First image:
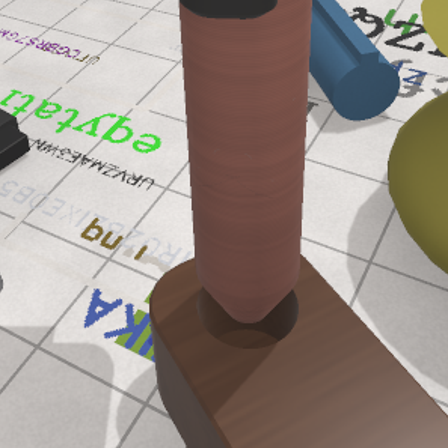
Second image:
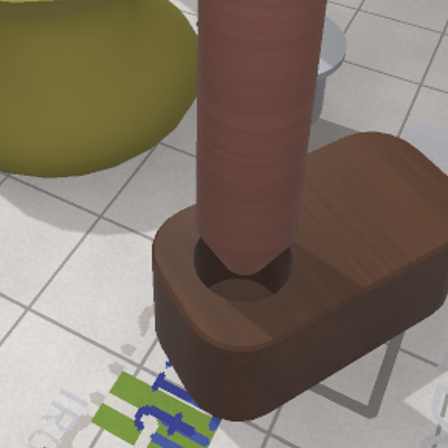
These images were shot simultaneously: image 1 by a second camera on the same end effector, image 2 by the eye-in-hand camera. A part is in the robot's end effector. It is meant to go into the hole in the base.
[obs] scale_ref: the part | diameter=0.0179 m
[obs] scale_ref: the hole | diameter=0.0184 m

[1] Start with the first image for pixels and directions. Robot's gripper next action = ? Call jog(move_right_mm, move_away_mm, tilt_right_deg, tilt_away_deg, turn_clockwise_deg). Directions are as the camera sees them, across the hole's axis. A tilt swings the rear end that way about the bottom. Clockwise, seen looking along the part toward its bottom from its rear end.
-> jog(0.0, 0.2, 0, 0, 0)
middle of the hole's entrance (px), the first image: (247, 304)
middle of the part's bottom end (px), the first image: (247, 305)
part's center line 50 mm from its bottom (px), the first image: (245, 79)
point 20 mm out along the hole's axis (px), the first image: (246, 225)
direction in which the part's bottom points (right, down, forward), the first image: [0.07, 0.84, 0.53]
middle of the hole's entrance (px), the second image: (242, 258)
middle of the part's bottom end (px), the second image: (244, 257)
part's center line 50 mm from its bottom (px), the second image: (258, 42)
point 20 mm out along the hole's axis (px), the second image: (247, 183)
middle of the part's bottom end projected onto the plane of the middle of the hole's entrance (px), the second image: (244, 258)
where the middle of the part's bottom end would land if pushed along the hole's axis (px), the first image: (247, 305)

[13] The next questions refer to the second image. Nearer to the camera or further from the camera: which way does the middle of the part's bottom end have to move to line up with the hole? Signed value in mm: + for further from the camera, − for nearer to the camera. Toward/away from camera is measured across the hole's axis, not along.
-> 0.0
